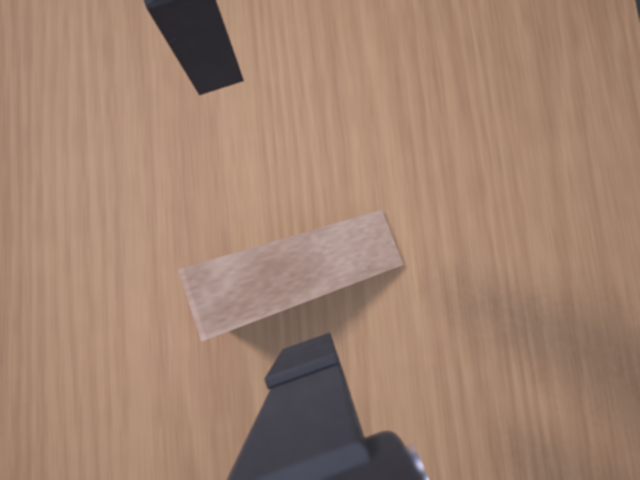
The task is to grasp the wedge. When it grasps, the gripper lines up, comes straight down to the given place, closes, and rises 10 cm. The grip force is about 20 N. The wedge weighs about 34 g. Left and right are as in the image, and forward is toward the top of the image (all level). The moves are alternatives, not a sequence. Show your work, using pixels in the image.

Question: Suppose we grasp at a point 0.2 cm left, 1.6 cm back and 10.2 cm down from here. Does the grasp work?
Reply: Open fingertips: (266, 226) and (308, 350)
Their height above the table: 0.5 cm
Way in: clear.
The fingers overlap it by 2.5 cm from their tips.
Width at the pads: 2.8 cm
Once gripped, the pads press on it head-on.
Weight: about 34 g
Center of mass: (276, 278), 0.2 cm horizontally from the middle of where it's gripped
The pads can hold that.
Answer: Yes.

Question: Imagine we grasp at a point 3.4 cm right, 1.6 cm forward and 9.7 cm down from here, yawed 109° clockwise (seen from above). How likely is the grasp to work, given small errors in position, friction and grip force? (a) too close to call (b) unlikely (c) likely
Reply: Open fingertips: (301, 216) and (431, 216)
Their height above the table: 1.0 cm
Way in: clear.
The fingers overlap it by 0.6 cm from their tips.
They only catch its edge, so the first finger pushes it aside.
Answer: b

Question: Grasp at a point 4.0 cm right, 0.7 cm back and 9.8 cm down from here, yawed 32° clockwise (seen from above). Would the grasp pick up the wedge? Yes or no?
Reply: Open fingertips: (365, 333) and (392, 204)
Their height above the table: 0.9 cm
Way in: clear.
The fingers overlap it by 0.3 cm from their tips.
They meet a corner or a slope.
That's too steep for friction to hold.
Answer: No

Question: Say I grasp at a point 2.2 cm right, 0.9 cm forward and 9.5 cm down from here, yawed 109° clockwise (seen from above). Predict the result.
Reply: Open fingertips: (272, 232) and (404, 231)
Their height above the table: 1.2 cm
Way in: clear.
The fingers overlap it by 1.4 cm from their tips.
They meet a corner or a slope.
That's too steep for friction to hold.
Answer: It slips out as the fingers close.

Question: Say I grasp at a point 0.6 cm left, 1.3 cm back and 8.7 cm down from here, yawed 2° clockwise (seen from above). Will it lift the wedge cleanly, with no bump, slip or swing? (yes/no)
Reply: Open fingertips: (256, 213) and (295, 348)
Their height above the table: 2.0 cm
Way in: clear.
The fingers overlap it by 1.1 cm from their tips.
Width at the pads: 2.8 cm
Once gripped, the pads press on it head-on.
Weight: about 34 g
Center of mass: (276, 278), 0.1 cm horizontally from the middle of where it's gripped
The pads can hold that.
Answer: yes

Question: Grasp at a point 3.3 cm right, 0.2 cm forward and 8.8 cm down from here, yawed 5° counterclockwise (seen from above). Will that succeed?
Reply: Open fingertips: (338, 183) and (395, 308)
Their height above the table: 1.9 cm
Way in: clear.
Between the pads: nothing. They close 0.6 cm short of it.
Answer: No
